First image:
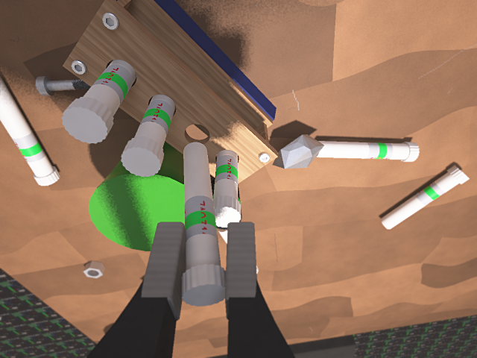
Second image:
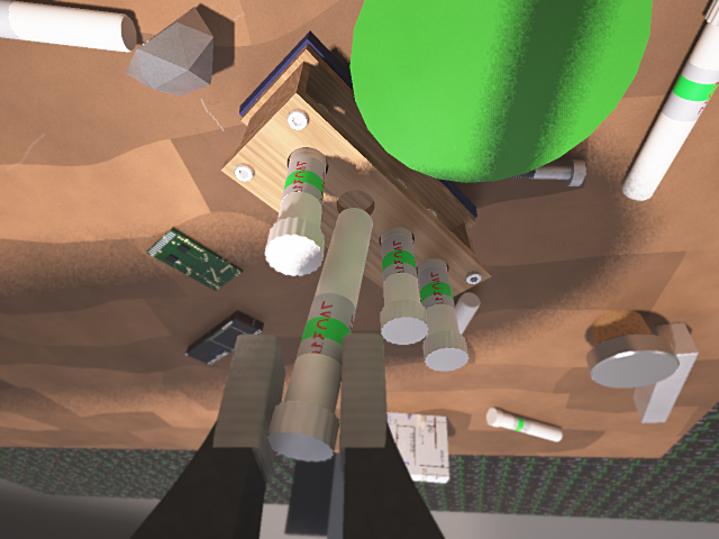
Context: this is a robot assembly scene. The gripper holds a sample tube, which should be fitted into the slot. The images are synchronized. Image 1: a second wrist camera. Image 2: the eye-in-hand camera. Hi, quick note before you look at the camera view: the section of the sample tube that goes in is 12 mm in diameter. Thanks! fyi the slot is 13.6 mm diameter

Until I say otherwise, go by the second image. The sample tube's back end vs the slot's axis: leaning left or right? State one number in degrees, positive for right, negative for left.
-9
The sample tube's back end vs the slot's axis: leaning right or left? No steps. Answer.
left
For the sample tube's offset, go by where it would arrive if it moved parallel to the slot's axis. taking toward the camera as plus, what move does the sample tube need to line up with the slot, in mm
-2.1 mm
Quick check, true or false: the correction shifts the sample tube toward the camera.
False
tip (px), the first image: (195, 150)
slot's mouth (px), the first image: (197, 135)
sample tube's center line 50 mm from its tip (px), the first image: (200, 229)
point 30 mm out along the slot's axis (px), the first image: (190, 172)
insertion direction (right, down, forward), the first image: [0.00, -0.69, 0.73]
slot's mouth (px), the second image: (355, 205)
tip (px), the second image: (355, 220)
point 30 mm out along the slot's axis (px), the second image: (355, 266)
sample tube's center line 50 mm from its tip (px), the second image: (324, 344)
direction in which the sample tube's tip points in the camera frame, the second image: [0.15, -0.71, 0.69]
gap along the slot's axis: 10.8 mm
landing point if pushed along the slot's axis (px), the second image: (355, 201)
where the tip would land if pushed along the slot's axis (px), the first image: (197, 138)
